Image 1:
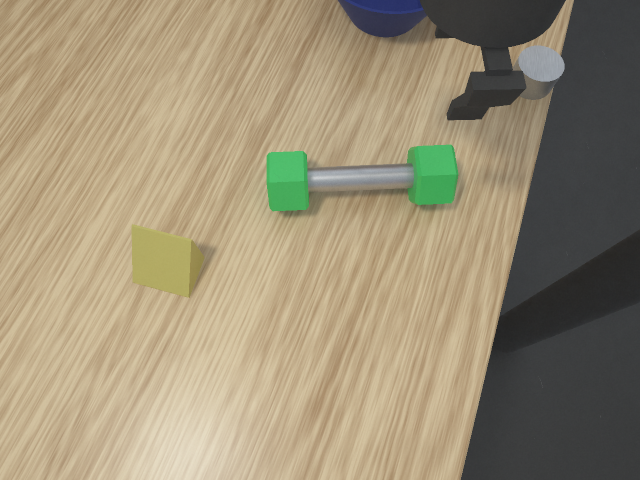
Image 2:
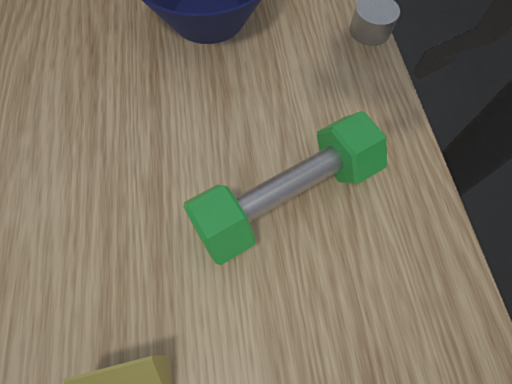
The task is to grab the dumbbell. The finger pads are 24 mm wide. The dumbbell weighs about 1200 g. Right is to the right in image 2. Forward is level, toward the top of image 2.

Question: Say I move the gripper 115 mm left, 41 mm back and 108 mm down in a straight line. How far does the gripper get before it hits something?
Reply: About 156 mm
